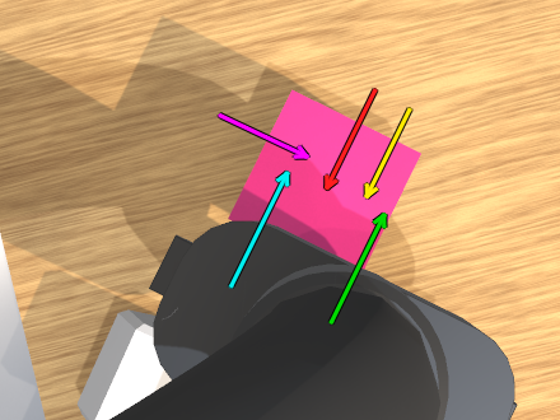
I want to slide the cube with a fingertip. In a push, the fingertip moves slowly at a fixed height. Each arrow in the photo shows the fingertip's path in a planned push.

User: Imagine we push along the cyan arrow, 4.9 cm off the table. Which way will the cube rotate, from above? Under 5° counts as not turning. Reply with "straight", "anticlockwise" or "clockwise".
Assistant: clockwise
